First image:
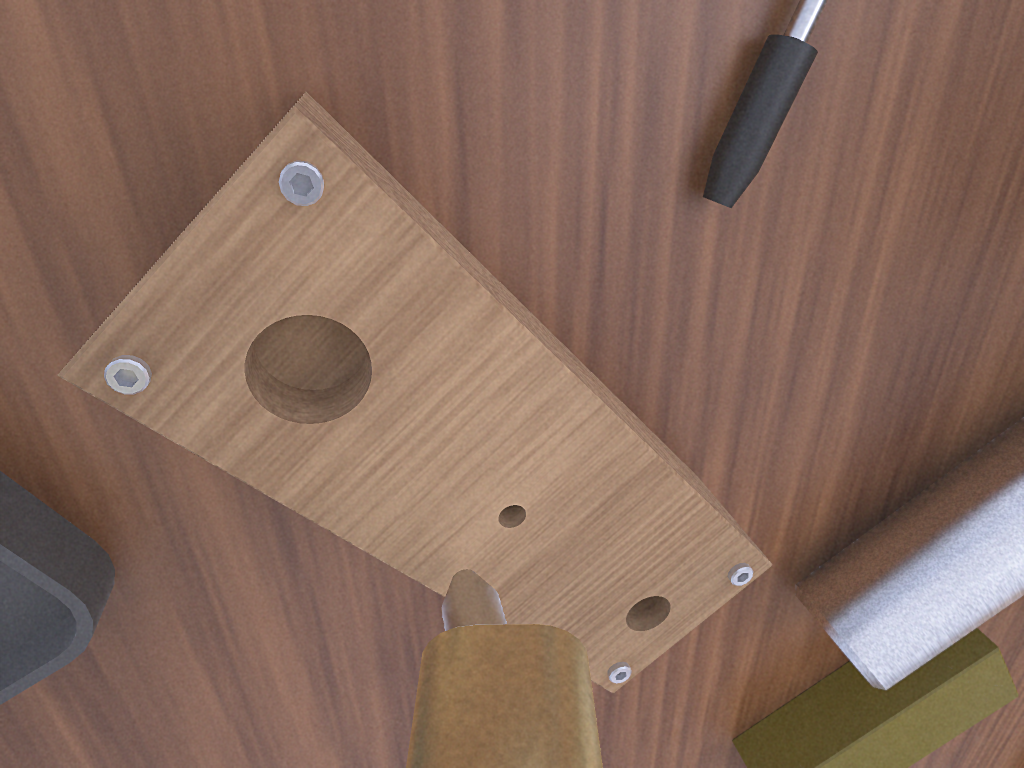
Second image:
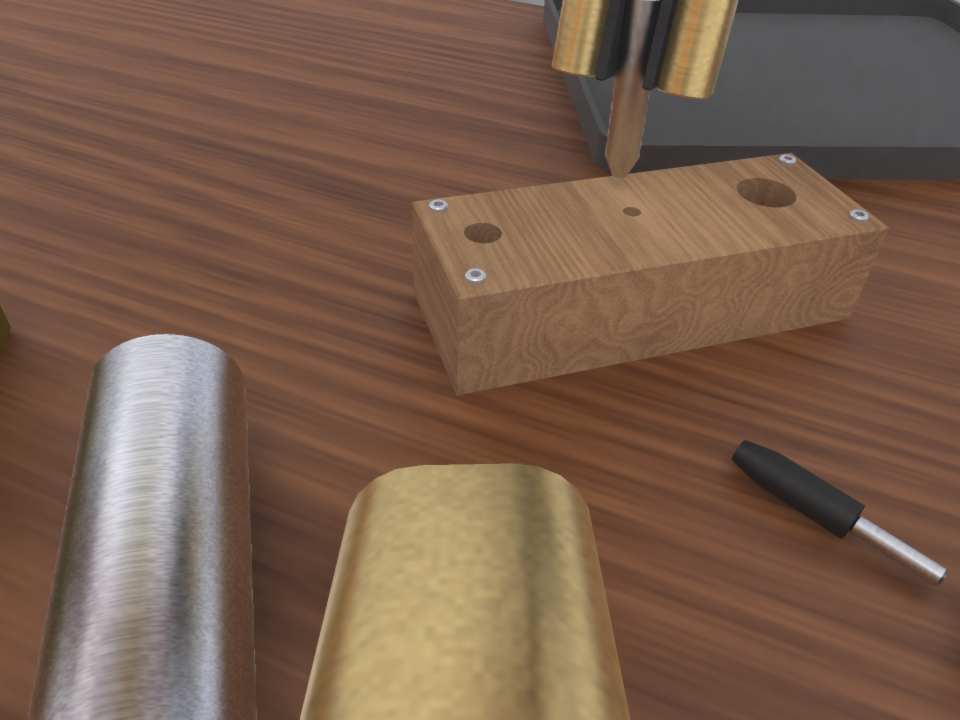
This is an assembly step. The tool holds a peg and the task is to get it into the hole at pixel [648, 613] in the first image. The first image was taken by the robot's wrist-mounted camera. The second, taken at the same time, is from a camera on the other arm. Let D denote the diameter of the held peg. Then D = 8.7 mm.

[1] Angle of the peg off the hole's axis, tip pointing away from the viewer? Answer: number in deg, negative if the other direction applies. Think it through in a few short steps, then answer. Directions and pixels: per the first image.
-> Tip at [464, 578]
10 mm back along its center line: [477, 631]
If it were straight, that would be at [477, 630]
The difference has a component of 0.9 px away from the viewer
At about 4.84 px/mm, that's 0.9 / 4.84 = 0.2 mm
Its rear end leans asin(0.2 / 10) = 1° that way, so its tip points toward the viewer
So: -1

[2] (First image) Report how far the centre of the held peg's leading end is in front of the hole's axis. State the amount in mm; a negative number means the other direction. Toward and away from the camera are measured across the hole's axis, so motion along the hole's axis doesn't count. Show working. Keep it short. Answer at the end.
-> The first image: tip at [464, 578], hole at [648, 613]
The second image: tip at [619, 174], hole at [482, 232]
Let g be the gap along the axis, d the offset away from the first image's camera, and s the offset to the right in the first image
s ≈ -26.6 mm
In the first image it looks -16.8 mm out along the axis: 0.82 g + 0.57 d + 0.07 s = -16.8
In the second image it looks 34.6 mm across the axis (right is positive): -1.0 d - 0.08 s = 34.6
Solving: g = 4.4 mm, d = -32.5 mm
So: 32.5
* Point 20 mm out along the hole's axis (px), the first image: [702, 710]
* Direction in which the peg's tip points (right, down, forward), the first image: [-0.24, -0.47, 0.85]
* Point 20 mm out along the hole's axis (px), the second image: [486, 155]
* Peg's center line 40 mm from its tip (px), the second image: [643, 12]
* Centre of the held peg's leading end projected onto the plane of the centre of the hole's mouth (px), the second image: [616, 189]
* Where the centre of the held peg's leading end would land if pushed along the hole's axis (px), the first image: [459, 558]

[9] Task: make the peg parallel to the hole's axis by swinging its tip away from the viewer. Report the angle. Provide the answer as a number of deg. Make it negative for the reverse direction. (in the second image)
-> 0

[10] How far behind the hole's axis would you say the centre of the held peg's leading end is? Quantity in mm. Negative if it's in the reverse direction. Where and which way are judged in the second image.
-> 27.1

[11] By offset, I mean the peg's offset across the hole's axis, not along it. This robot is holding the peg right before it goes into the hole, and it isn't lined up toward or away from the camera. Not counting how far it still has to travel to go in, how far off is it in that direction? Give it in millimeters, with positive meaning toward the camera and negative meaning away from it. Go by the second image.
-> -27.1 mm
